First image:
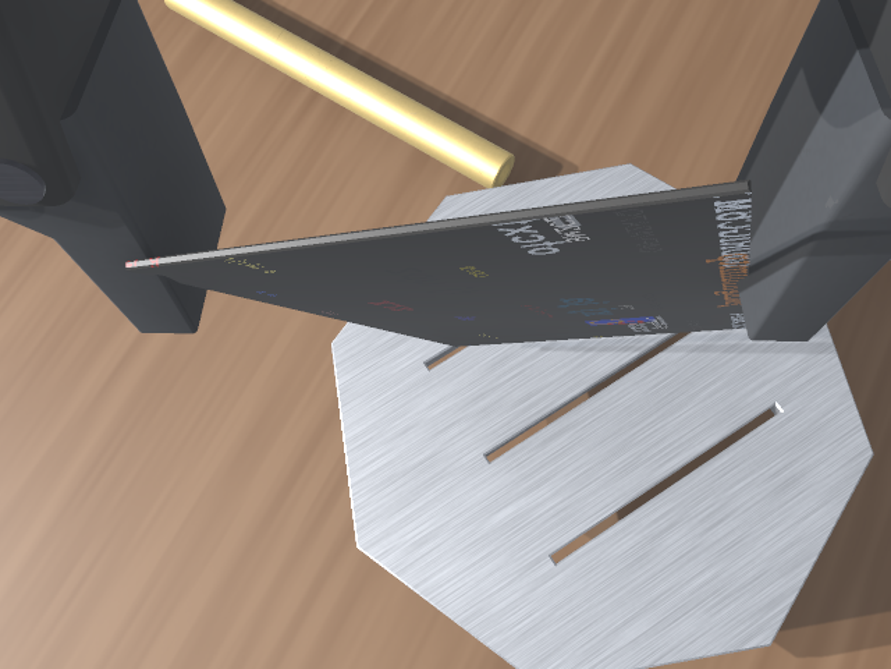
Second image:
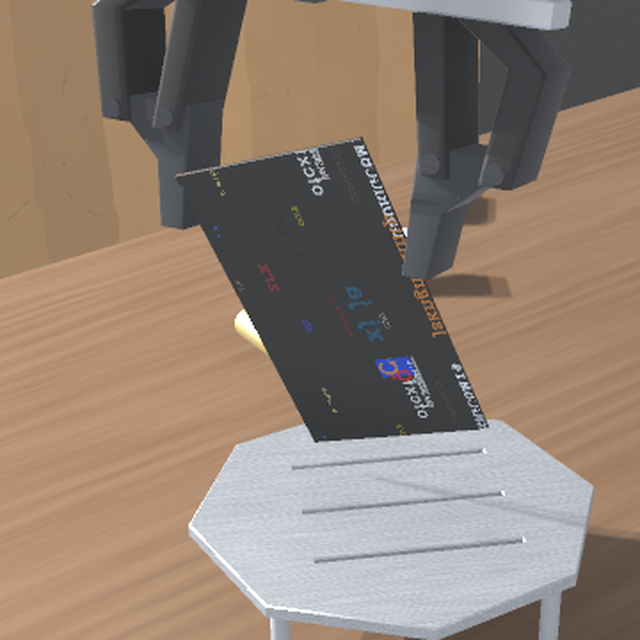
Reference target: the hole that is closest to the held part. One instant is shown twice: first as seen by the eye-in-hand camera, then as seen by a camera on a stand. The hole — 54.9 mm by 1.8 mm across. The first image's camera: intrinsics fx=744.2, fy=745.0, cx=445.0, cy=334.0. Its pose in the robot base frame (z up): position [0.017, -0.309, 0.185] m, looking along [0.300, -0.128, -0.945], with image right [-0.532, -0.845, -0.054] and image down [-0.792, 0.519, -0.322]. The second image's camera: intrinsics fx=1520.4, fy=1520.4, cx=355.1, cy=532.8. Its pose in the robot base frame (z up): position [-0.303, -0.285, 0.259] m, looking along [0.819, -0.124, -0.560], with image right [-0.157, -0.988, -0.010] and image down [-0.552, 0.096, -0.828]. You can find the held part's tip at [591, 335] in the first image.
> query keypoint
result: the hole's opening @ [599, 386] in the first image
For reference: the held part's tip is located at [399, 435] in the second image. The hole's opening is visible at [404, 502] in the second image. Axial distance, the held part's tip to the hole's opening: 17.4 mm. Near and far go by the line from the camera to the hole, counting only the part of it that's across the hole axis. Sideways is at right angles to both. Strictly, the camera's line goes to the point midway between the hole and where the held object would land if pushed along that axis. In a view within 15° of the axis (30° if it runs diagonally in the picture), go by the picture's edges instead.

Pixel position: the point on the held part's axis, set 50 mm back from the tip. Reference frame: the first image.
[514, 297]
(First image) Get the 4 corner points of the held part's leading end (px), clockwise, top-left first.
[462, 341], [738, 323], [738, 329], [462, 346]
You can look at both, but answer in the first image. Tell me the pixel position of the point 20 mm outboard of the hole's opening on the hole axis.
[614, 358]
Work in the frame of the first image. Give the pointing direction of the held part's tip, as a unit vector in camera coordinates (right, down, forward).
[0.37, 0.10, 0.92]
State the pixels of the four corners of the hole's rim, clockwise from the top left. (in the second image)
[305, 509], [499, 491], [501, 494], [306, 513]
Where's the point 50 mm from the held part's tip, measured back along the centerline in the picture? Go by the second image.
[325, 282]
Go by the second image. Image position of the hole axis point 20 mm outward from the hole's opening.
[404, 438]
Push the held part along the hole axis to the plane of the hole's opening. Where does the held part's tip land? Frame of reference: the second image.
[398, 490]
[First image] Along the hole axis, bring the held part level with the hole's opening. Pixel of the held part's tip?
[580, 362]
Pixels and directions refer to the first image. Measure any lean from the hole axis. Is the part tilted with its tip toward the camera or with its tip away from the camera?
It's tilted 19.7° with its tip away from the camera.
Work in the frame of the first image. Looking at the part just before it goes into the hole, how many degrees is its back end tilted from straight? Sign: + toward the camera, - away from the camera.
+19.7°
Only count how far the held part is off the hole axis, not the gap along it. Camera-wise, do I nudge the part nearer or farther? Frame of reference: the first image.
nearer
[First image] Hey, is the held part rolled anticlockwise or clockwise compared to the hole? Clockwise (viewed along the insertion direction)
Clockwise
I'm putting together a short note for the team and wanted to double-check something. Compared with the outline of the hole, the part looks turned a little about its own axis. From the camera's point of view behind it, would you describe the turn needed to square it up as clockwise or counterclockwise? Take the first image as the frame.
Counterclockwise
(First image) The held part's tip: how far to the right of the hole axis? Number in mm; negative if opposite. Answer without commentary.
-5.6
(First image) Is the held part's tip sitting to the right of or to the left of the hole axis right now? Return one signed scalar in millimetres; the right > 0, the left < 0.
-5.6
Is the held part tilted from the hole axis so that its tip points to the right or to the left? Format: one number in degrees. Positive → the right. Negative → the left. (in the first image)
11.0
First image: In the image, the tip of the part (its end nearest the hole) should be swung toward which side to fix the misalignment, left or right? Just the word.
left
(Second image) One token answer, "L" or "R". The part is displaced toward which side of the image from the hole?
L
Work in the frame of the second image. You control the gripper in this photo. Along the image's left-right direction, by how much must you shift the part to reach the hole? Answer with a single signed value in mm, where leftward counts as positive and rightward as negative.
-1.4 mm
